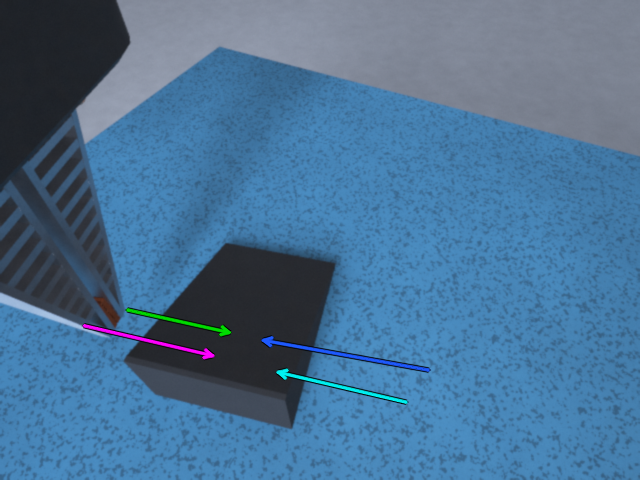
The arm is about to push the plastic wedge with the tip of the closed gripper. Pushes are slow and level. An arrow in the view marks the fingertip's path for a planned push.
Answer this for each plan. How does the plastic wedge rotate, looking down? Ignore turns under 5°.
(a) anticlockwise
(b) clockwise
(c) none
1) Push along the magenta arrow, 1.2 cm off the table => a
